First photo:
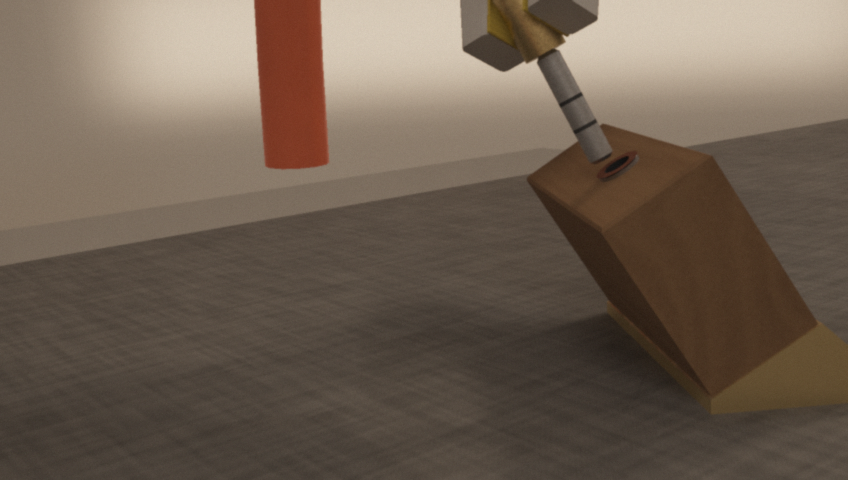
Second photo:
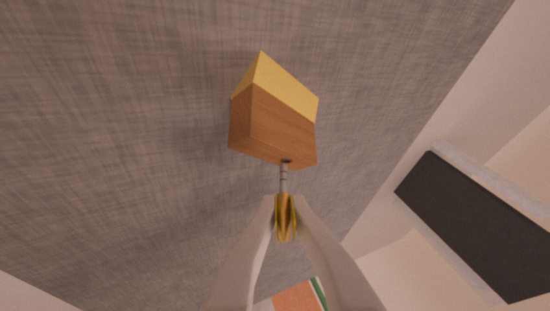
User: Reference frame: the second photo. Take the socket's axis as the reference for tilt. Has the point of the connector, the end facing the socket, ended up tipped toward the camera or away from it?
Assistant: Away from it
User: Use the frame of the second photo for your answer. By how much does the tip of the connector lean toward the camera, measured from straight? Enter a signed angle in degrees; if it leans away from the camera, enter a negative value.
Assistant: -11°
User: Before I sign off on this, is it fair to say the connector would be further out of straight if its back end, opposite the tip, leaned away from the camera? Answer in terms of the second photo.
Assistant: No
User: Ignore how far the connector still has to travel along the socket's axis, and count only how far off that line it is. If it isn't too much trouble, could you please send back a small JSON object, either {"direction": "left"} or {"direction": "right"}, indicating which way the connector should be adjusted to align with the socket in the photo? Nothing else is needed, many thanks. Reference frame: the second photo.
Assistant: {"direction": "right"}
